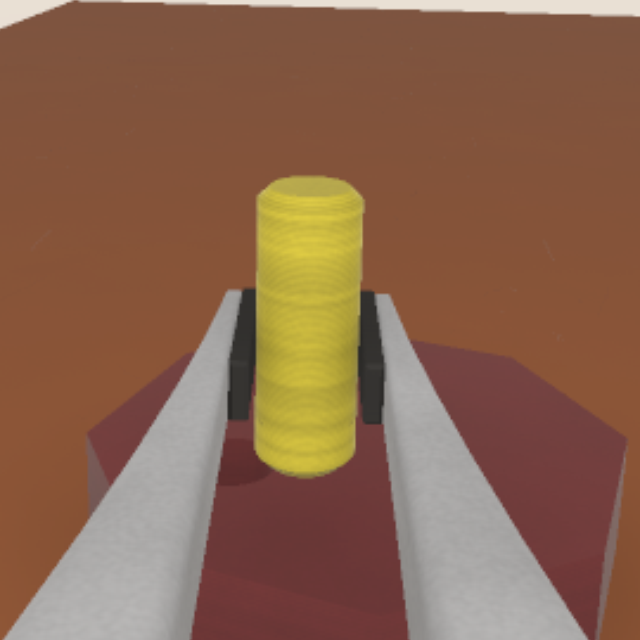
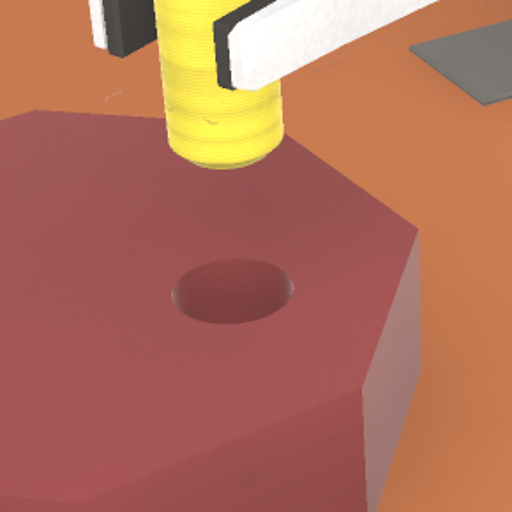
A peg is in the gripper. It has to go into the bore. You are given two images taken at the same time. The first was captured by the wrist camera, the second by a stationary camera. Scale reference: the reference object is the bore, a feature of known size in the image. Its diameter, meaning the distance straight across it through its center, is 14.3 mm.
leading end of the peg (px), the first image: [304, 457]
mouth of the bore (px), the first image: [231, 461]
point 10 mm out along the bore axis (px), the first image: [231, 402]
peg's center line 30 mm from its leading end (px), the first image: [309, 254]
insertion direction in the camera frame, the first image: [-0.03, 0.97, 0.24]
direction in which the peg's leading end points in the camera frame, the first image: [-0.03, 0.97, 0.24]
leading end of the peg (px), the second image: [227, 148]
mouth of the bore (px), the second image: [232, 290]
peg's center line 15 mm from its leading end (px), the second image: [217, 34]
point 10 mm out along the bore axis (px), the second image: [226, 216]
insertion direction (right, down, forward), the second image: [0.03, 0.82, 0.58]
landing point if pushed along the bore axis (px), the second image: [232, 212]
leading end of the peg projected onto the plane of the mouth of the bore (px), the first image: [303, 514]
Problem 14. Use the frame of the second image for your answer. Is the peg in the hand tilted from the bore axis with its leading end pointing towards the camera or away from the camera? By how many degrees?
0 degrees
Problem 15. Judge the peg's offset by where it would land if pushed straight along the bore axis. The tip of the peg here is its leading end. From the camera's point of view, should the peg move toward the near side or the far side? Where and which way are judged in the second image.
Toward the near side.
